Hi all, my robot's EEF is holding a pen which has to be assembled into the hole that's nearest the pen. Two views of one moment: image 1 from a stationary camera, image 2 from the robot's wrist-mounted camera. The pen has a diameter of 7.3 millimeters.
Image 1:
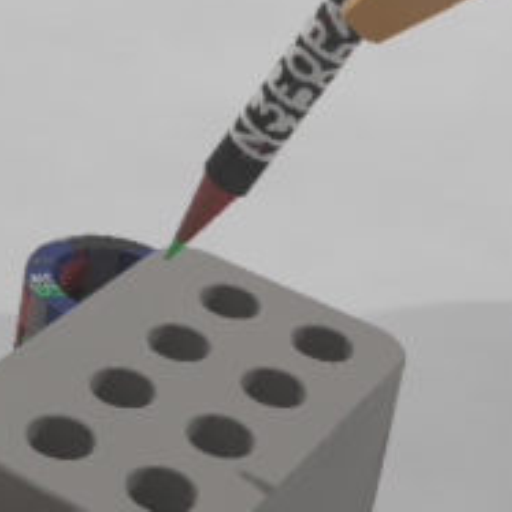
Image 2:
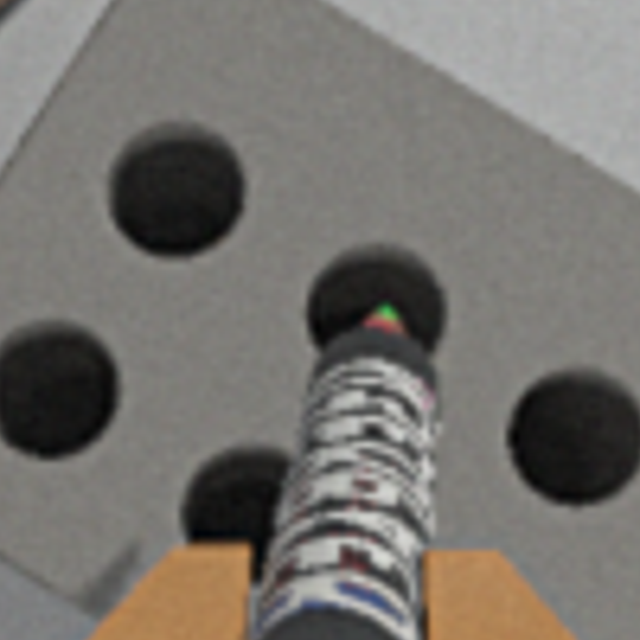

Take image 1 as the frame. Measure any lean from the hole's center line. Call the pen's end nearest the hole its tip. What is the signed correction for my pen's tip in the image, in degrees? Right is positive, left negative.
23°
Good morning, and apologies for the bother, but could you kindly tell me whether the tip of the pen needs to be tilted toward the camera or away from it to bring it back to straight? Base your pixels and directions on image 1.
Toward
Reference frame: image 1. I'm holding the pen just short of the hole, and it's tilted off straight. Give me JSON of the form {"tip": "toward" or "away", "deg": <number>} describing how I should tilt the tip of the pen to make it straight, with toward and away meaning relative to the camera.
{"tip": "toward", "deg": 3}
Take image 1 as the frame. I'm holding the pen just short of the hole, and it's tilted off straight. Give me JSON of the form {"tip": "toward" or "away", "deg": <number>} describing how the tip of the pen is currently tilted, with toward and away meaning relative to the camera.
{"tip": "away", "deg": 3}
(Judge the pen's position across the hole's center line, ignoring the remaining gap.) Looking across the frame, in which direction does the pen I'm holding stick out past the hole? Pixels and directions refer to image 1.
To the right.
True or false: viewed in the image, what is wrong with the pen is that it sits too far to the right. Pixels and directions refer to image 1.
True
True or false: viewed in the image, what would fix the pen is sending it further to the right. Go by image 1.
False
